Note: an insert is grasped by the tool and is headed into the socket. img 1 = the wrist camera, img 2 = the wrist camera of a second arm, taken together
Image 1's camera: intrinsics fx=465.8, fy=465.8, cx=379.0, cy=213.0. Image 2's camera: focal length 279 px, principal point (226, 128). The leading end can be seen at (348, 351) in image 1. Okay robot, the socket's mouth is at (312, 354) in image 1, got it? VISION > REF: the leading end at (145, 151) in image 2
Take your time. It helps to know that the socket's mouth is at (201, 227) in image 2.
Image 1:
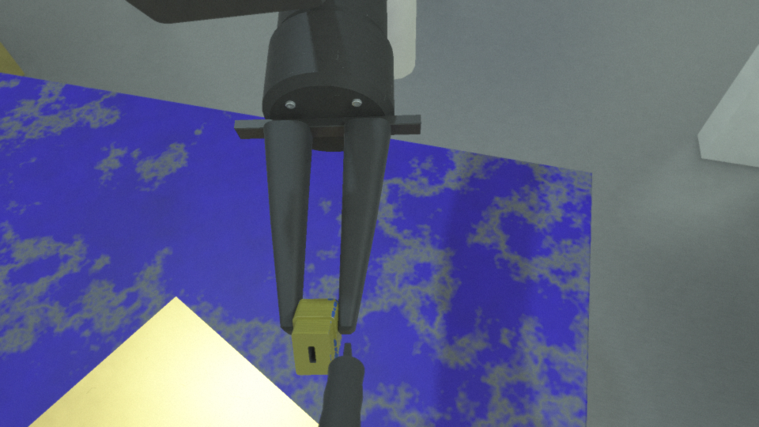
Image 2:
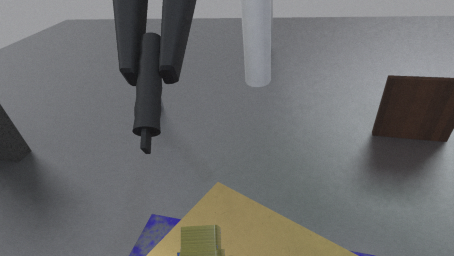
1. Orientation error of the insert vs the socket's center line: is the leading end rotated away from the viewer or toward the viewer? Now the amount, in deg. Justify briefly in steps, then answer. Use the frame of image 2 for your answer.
Leading end at (145, 151)
50 mm back along its center line: (151, 55)
If it were straight, that would be at (151, 53)
The difference has a component of 1.4 px away from the viewer
At about 1.29 px/mm, that's 1.4 / 1.29 = 1.1 mm
Its rear end leans asin(1.1 / 50) = 1° that way, so its leading end points toward the viewer
=> toward, 1 degree
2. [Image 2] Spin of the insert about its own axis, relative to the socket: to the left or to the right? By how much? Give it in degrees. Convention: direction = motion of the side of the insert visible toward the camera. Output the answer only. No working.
right, 1 degree
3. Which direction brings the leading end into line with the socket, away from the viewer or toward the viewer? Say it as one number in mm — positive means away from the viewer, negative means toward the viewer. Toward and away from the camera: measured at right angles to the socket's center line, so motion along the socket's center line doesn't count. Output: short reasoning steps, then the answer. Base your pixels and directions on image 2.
Image 2: leading end at (145, 151), socket at (201, 227)
Image 1: leading end at (348, 351), socket at (312, 354)
Let g be the gap along the axis, d the offset away from image 2's camera, and s the offset to the right in image 2
s ≈ -25.1 mm
In image 2 it looks 31.2 mm out along the axis: 1.0 g - 0.06 d - 0.01 s = 31.2
In image 1 it looks -3.5 mm out along the axis: 0.65 g + 0.66 d + 0.38 s = -3.5
Solving: g = 29.7 mm, d = -20.1 mm
=> 20.1
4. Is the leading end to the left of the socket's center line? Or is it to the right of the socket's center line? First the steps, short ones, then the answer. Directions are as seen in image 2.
Leading end at (145, 151), socket at (201, 227)
Gap along the axis ≈ 29.9 mm
Pushed straight in, it lands at (140, 226)
Its miss has a component of 60.7 px to the left
Scale that way ≈ 2.42 px/mm
Offset = 60.7 / 2.42 = 25.1 mm
=> left
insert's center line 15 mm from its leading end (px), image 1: (344, 384)
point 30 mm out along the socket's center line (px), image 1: (298, 409)
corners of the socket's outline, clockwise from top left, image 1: (307, 346), (314, 346), (316, 363), (309, 363)
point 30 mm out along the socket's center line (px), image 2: (200, 163)
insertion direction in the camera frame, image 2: [0.05, 0.92, -0.39]
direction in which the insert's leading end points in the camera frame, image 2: [0.06, 0.91, -0.40]
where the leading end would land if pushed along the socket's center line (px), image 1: (355, 302)
